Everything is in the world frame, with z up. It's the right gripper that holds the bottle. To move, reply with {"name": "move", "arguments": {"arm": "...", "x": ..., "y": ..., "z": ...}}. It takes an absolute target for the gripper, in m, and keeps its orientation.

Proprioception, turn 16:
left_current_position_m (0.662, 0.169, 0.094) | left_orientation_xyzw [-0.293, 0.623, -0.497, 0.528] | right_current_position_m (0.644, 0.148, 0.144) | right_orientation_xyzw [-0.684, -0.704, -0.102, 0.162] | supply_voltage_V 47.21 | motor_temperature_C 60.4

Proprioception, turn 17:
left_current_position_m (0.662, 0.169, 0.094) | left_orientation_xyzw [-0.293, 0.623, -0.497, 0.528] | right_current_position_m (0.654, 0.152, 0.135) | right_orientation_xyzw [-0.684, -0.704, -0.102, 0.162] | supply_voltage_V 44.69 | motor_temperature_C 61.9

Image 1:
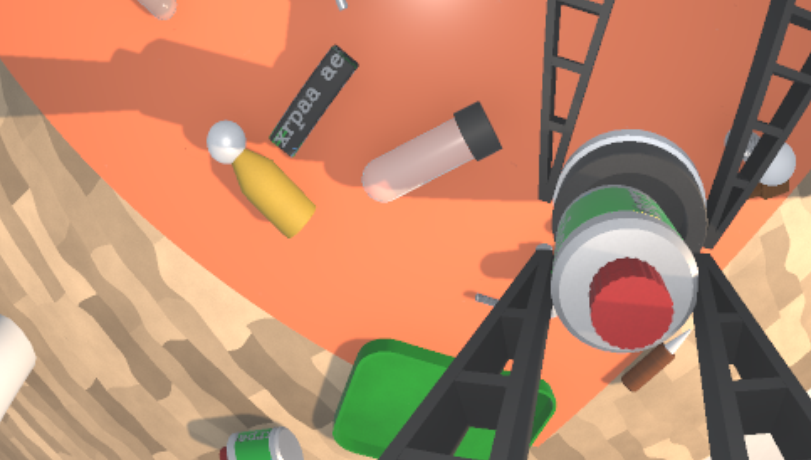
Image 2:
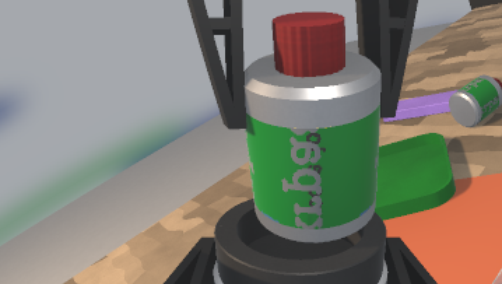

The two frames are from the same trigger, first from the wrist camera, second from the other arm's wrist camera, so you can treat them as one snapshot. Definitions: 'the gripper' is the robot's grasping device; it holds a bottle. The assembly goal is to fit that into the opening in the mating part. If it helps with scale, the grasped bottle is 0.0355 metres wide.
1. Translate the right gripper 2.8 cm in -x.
{"name": "move", "arguments": {"arm": "right", "x": 0.626, "y": 0.152, "z": 0.135}}
